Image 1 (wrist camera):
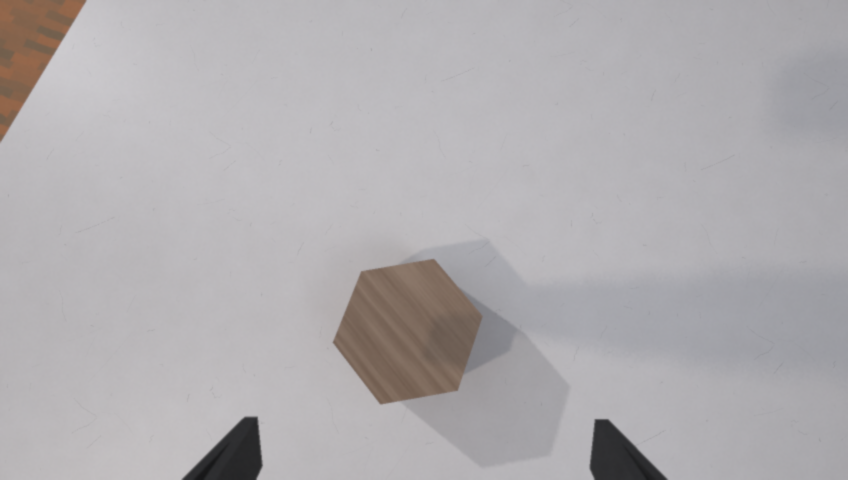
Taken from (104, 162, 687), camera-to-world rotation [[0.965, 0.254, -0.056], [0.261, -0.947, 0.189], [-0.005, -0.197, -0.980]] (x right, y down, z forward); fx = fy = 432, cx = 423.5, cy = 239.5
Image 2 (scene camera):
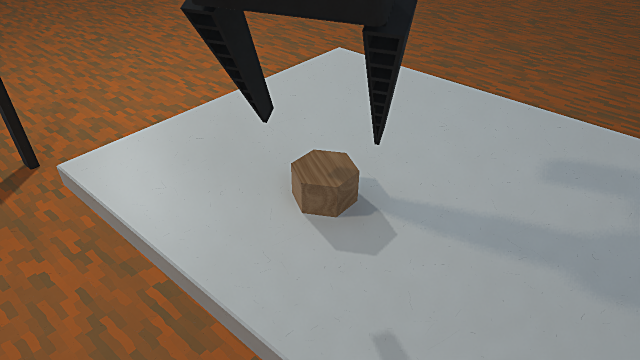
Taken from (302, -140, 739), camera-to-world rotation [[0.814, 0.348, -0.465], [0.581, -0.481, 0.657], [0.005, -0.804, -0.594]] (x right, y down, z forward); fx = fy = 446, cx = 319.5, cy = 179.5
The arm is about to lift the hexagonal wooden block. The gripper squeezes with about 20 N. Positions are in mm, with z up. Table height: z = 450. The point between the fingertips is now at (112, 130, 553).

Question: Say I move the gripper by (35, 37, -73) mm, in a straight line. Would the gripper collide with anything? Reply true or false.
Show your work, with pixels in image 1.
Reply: Path of the gripper's tip: (425, 442) to (519, 340)
Height above the table: 103 mm to 30 mm
After 76 mm, a finger hits the hexagonal wooden block at (394, 366).
Answer: true
